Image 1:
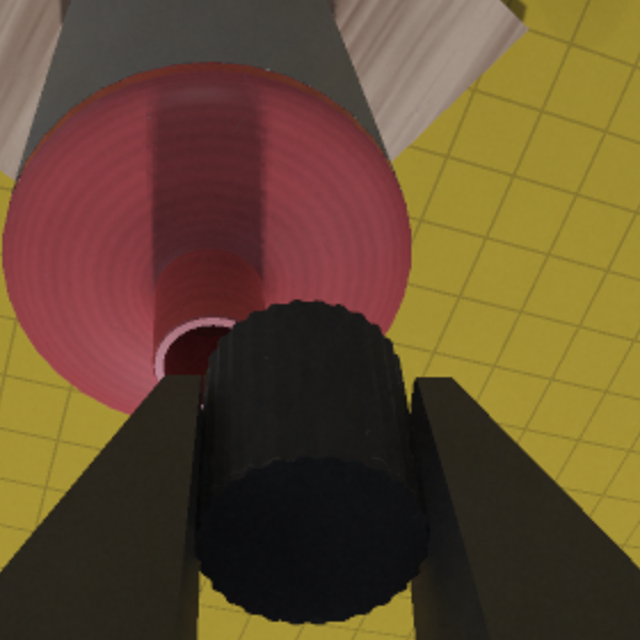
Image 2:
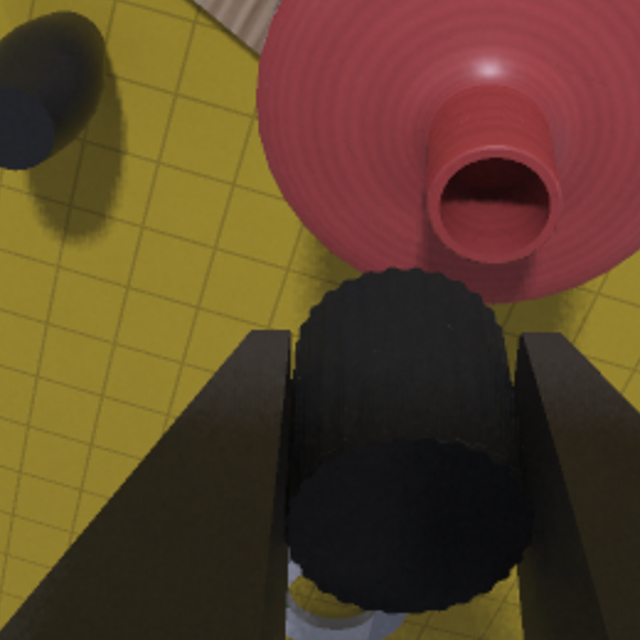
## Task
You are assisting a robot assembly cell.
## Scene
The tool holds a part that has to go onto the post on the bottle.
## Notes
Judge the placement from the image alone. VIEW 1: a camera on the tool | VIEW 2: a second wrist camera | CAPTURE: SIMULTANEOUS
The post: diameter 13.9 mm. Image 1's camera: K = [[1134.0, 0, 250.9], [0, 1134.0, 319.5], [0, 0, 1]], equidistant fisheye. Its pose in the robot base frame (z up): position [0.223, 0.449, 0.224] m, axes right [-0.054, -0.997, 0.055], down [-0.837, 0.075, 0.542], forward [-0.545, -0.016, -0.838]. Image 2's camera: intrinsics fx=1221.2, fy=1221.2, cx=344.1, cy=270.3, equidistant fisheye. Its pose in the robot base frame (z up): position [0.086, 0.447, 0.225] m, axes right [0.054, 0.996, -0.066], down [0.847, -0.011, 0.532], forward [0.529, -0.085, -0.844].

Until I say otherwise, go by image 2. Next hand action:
Swing the part's back end 3° left, pivoting on its leading end. Shift the part 9.5 mm right and 7.6 mm to the near side. Then slide it straight on.
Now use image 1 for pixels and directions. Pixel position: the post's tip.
[212, 366]
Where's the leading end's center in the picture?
[303, 383]
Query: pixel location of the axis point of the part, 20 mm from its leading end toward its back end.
[311, 517]
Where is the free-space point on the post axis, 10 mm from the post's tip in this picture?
[214, 419]
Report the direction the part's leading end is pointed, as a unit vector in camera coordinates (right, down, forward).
[0.01, -0.54, 0.84]
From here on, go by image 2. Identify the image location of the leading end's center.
[400, 356]
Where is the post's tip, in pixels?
[495, 207]
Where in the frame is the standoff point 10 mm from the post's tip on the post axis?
[499, 258]
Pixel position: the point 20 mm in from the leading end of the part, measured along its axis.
[407, 500]
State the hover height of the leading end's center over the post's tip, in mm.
15.1 mm
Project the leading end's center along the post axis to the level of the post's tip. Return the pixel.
[404, 271]
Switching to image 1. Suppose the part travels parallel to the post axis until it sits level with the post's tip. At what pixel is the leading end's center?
[291, 304]
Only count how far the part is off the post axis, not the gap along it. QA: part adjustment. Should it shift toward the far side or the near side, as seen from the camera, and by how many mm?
Far side, 7.3 mm
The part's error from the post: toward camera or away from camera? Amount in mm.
Toward camera, 7.3 mm.
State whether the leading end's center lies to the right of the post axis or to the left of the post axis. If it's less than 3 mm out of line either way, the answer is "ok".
Right
